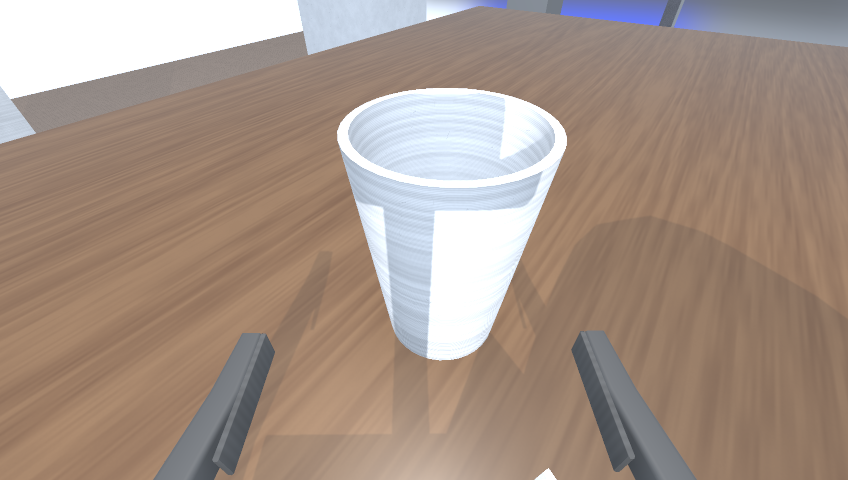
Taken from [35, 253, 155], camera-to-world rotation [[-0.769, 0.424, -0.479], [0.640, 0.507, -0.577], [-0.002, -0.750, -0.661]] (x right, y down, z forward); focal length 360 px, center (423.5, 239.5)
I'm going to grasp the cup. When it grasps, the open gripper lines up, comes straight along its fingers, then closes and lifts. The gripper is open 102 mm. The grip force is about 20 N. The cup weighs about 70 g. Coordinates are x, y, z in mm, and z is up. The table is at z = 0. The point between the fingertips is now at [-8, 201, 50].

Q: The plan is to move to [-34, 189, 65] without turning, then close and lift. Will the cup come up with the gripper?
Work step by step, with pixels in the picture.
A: Open fingertips: [315, 257] and [597, 255]
Their height above the table: 65 mm
Way in: clear.
The fingers overlap it by 11 mm from their tips.
They meet a corner or a slope.
That's too steep for friction to hold.
Answer: No

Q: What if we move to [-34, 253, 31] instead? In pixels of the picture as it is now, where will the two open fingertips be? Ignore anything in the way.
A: [429, 438] and [745, 436]

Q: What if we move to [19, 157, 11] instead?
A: [195, 359] and [426, 358]

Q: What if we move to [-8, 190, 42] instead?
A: [265, 333] and [543, 332]

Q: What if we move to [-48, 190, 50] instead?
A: [356, 270] and [607, 268]
